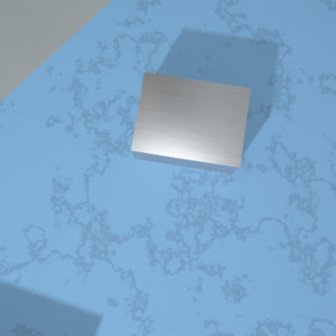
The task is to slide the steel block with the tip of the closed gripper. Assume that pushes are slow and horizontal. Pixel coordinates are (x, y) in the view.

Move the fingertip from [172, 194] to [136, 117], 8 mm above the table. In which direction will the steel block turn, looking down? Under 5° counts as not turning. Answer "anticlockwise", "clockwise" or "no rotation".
clockwise
